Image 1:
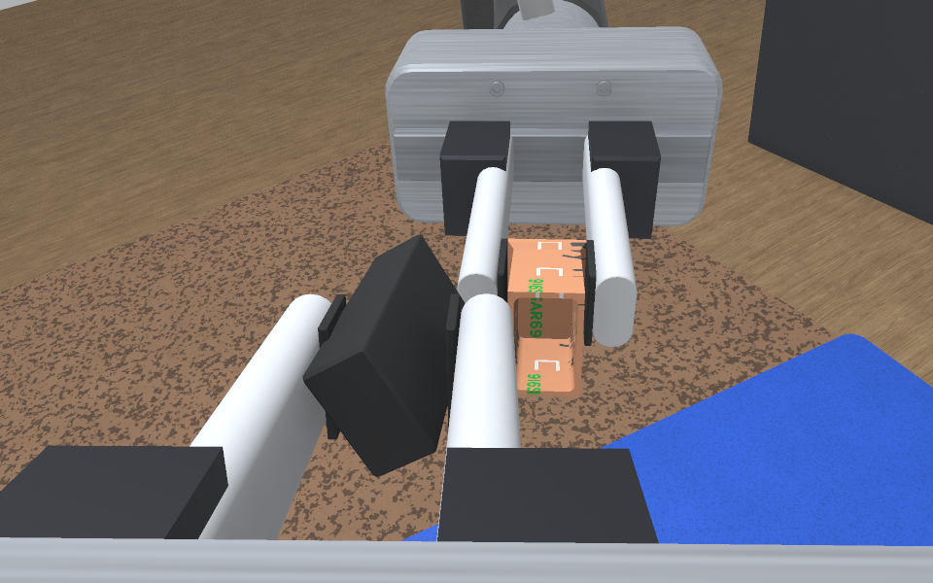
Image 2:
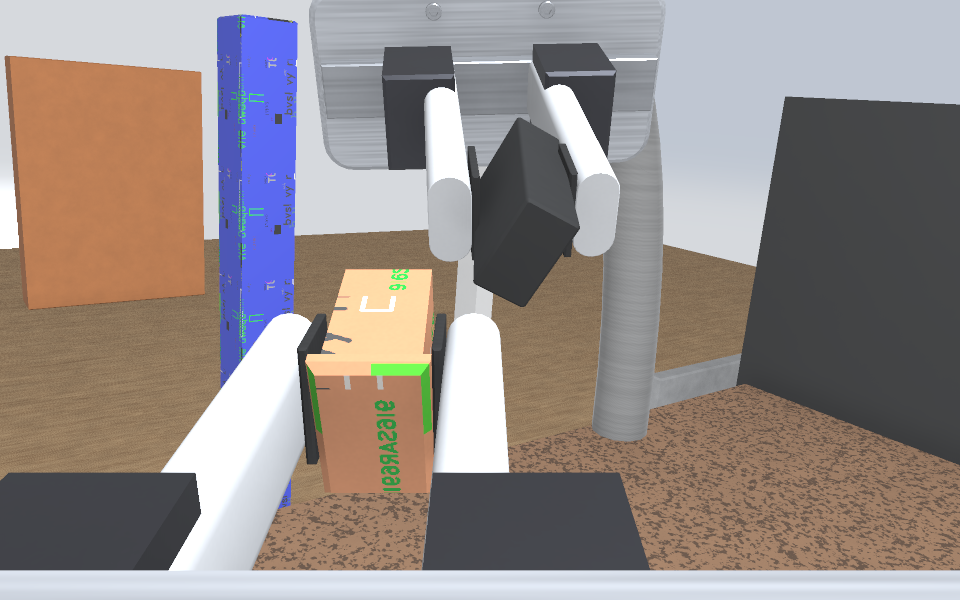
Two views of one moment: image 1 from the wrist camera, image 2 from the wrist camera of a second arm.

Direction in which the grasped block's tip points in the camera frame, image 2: [-0.01, 0.51, -0.86]
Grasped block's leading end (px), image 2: (525, 256)

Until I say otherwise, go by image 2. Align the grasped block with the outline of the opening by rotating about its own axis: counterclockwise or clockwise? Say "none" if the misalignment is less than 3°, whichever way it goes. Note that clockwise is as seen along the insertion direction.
Clockwise
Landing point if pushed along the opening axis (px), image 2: (526, 261)
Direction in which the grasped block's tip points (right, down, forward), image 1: [0.11, -0.40, 0.91]
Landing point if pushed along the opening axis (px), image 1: (424, 282)
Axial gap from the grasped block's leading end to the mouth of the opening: 2.0 mm

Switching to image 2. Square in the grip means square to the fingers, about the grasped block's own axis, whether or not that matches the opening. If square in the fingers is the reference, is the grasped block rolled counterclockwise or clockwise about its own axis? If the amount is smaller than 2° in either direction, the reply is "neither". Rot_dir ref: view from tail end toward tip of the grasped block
Counterclockwise
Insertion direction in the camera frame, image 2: [0.00, 0.53, -0.85]

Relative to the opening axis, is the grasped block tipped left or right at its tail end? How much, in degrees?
Right, 1°
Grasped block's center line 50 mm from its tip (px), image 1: (369, 415)

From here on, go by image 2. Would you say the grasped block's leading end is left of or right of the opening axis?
Right

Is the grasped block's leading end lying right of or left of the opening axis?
Right

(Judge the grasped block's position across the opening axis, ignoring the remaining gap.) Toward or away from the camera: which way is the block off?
Toward the camera

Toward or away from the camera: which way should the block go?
Away from the camera
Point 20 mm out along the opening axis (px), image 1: (544, 391)
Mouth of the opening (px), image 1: (544, 345)

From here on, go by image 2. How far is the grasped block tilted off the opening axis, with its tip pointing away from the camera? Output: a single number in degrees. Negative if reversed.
-1

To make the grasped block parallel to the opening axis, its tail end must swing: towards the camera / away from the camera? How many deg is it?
Towards, 1°
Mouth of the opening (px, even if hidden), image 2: (392, 324)
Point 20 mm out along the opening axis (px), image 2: (401, 274)
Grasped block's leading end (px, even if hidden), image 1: (423, 285)

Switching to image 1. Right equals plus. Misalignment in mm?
-28.4 mm

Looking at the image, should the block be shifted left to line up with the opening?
No
